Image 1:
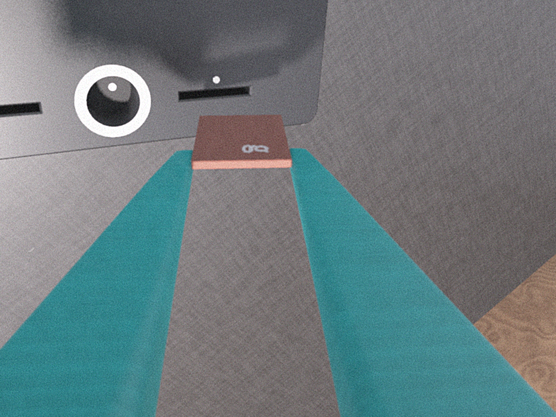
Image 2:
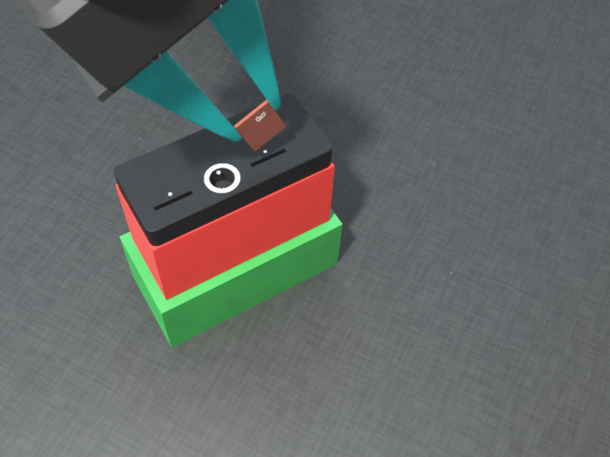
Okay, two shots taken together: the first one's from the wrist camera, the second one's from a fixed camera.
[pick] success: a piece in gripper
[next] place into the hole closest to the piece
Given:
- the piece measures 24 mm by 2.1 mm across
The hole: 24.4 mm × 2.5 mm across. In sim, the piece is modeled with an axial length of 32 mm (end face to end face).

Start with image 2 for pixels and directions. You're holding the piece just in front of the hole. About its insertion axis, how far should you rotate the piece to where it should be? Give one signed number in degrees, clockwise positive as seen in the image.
+3°

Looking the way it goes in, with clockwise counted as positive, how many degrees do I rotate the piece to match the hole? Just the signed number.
+3

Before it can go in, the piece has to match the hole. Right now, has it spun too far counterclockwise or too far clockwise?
counterclockwise

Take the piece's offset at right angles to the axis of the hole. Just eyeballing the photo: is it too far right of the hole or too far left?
It's too far right.

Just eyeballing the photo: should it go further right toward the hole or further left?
It should go further left.

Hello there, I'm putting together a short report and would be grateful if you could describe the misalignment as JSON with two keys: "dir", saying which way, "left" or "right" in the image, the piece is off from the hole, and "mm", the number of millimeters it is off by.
{"dir": "right", "mm": 0.8}

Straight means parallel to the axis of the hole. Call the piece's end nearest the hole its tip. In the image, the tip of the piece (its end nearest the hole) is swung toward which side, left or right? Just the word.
right

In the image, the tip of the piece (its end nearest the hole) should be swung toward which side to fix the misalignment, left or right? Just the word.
left

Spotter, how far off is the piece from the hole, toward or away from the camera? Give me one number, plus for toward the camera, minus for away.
+1.4 mm

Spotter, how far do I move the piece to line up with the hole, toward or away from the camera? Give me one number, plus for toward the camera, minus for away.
-1.4 mm

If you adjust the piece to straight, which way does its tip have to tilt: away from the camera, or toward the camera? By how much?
Toward the camera, 12 degrees

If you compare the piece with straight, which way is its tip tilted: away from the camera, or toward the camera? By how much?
Away from the camera, 12 degrees
